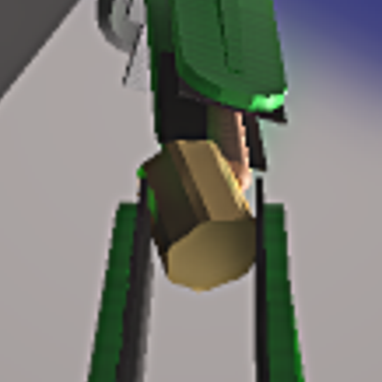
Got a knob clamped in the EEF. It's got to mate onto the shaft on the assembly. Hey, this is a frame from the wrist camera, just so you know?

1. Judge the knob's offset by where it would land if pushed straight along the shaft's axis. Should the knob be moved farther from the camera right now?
Yes
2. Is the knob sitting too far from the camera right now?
No
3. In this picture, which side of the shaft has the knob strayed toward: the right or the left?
It has strayed toward the left.
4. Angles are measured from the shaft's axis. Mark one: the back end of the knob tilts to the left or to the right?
right
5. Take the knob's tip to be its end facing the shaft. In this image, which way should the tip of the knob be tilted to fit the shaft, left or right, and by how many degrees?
Right, 14 degrees
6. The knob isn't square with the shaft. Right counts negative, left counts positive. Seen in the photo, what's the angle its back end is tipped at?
-14°
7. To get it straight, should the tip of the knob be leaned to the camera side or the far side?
Lean it 15° to the far side.
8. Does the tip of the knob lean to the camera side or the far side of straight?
It leans to the camera side, by 15°.
